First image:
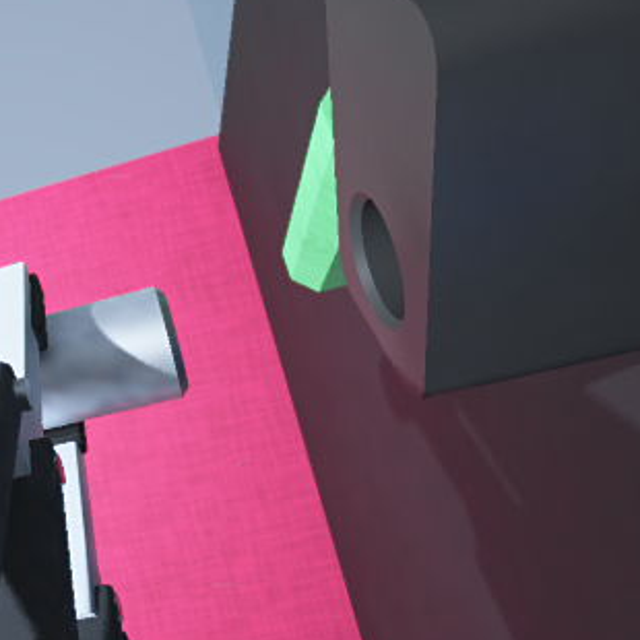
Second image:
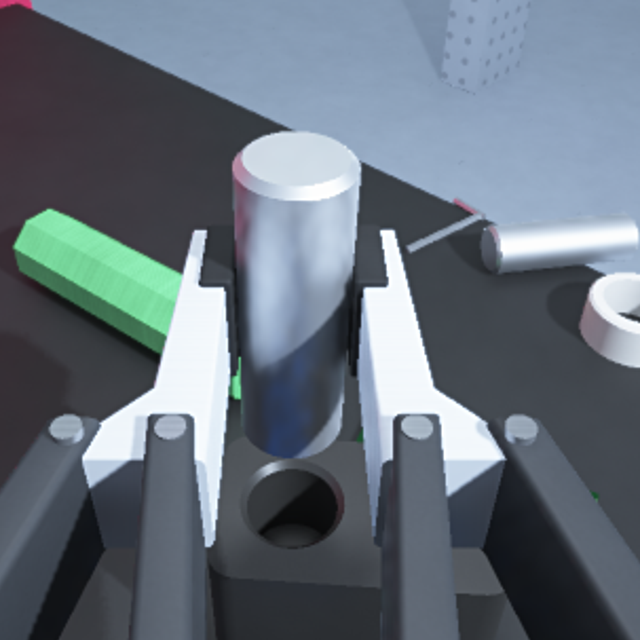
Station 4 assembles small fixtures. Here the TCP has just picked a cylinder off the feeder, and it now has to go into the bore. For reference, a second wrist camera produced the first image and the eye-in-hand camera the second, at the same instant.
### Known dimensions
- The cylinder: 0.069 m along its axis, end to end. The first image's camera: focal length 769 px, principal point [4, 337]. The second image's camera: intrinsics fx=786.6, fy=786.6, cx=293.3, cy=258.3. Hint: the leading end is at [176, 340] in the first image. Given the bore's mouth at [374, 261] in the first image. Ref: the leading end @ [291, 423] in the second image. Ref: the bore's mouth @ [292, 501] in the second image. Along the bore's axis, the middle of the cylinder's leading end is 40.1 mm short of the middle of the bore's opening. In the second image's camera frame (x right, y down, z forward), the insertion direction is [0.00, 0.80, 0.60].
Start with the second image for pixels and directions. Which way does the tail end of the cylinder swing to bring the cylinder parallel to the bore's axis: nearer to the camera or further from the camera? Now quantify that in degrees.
0°
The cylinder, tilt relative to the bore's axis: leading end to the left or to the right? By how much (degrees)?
1° left
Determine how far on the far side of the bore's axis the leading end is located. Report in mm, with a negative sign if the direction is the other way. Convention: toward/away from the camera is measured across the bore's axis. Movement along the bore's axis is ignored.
-8.0
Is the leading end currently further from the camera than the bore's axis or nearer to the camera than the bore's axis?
nearer
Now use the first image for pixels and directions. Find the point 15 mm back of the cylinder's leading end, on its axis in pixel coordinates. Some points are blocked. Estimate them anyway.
[101, 358]
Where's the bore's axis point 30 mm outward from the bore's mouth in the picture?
[219, 302]
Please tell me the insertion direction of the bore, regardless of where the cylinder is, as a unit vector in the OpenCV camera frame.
[0.95, -0.25, -0.19]
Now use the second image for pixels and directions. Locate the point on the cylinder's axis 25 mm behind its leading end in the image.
[293, 342]
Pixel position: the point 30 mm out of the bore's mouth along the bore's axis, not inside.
[292, 426]
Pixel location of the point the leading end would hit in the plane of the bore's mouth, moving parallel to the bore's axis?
[291, 528]
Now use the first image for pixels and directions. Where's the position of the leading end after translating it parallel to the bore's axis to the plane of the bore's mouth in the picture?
[391, 285]
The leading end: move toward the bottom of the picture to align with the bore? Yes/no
no
